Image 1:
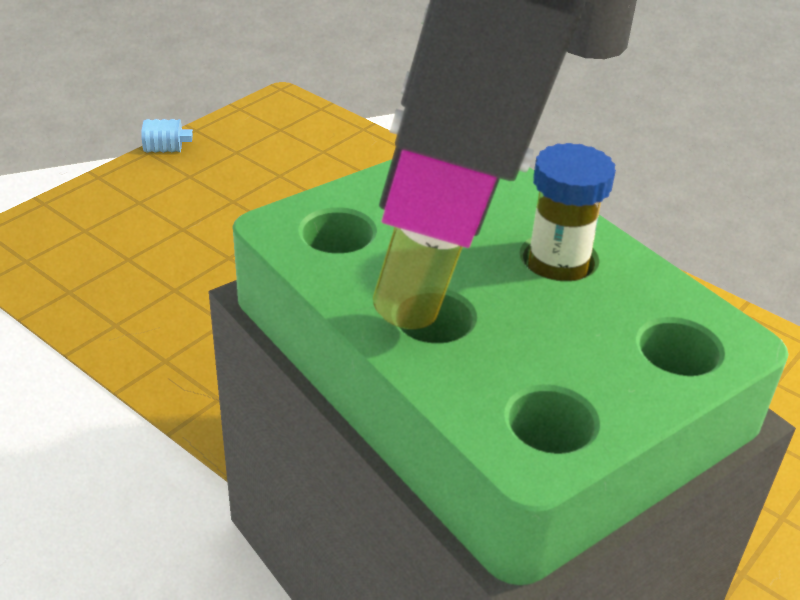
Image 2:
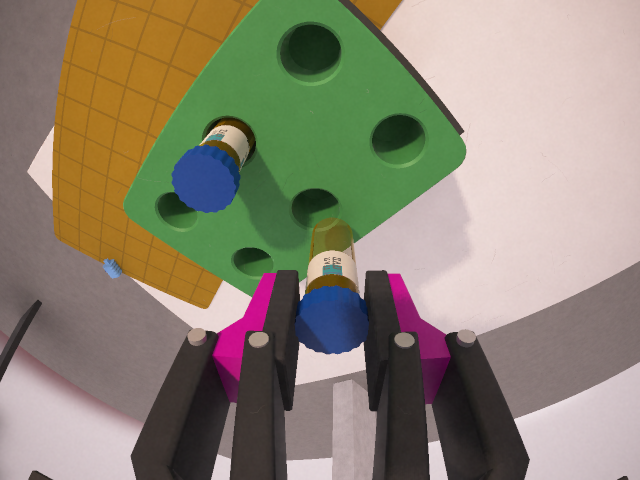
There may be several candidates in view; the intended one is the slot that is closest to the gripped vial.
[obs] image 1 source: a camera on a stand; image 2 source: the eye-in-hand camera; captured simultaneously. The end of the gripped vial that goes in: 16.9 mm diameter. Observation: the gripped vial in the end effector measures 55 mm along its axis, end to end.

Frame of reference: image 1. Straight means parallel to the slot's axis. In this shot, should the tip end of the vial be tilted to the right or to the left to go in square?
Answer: It should be tilted to the right.
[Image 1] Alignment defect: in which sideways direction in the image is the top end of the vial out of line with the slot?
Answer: Right
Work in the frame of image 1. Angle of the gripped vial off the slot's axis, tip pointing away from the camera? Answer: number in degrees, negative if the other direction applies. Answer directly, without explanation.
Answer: 1
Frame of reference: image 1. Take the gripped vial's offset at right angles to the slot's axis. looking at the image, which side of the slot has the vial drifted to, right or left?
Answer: left
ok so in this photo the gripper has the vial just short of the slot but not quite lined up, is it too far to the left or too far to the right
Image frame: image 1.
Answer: too far to the left
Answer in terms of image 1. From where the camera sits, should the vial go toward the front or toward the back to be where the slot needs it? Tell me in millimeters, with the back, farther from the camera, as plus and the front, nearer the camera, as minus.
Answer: +6.5 mm
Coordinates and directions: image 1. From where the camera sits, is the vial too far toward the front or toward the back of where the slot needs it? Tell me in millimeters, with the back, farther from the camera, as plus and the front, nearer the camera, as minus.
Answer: -6.5 mm
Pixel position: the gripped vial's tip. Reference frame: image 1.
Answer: (404, 307)
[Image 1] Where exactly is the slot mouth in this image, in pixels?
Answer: (434, 314)
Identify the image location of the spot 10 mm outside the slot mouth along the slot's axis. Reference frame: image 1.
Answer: (436, 285)
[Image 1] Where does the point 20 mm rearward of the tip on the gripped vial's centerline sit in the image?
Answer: (424, 248)
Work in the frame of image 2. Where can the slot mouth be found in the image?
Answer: (315, 210)
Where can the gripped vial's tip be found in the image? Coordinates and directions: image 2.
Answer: (332, 235)
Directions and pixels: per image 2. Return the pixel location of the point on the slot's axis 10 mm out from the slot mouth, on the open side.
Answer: (314, 225)
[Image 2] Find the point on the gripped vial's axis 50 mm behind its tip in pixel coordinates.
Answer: (332, 316)
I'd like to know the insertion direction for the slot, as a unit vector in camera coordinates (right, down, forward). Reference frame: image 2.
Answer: [0.02, -0.65, 0.76]
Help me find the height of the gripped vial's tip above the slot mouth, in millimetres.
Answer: 7.1 mm
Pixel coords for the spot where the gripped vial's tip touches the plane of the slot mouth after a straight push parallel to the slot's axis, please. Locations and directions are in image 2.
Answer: (332, 224)
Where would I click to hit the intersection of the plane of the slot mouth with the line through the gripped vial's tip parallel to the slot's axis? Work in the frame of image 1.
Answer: (403, 328)
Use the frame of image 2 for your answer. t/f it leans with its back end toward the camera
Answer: true
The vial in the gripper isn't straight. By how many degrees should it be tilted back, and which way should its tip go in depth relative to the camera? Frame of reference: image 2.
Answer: 12°, tip toward the camera
